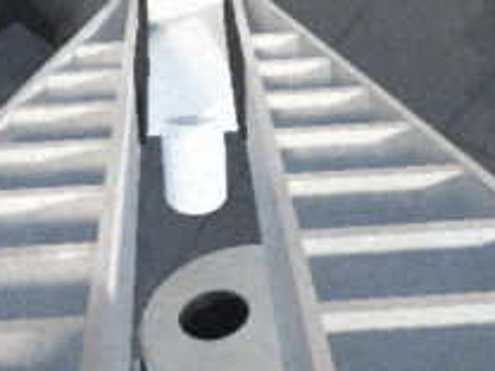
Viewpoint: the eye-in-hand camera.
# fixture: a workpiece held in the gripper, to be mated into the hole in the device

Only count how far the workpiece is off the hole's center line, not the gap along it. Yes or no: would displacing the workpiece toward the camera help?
Yes
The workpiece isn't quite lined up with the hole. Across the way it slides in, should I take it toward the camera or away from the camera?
toward
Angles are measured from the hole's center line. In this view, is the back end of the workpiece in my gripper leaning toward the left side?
No
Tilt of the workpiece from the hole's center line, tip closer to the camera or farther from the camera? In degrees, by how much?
1° farther
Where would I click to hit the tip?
(196, 197)
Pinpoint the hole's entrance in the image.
(214, 314)
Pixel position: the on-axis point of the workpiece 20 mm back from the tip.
(191, 109)
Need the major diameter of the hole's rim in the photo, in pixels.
66
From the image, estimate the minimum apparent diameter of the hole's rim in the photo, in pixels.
45
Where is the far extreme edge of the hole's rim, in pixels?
(209, 293)
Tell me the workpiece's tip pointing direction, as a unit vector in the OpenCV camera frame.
[0.05, 0.92, 0.40]
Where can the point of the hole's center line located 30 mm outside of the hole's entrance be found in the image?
(187, 196)
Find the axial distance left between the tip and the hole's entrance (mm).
27.4
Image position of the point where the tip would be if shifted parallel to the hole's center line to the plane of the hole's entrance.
(219, 302)
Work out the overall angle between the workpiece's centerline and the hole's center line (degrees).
8
